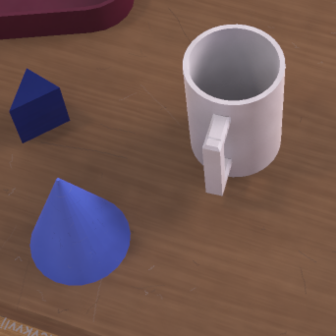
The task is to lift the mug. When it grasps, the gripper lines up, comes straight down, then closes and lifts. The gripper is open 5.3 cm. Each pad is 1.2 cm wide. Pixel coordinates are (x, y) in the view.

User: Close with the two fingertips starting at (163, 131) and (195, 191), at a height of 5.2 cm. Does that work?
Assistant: No
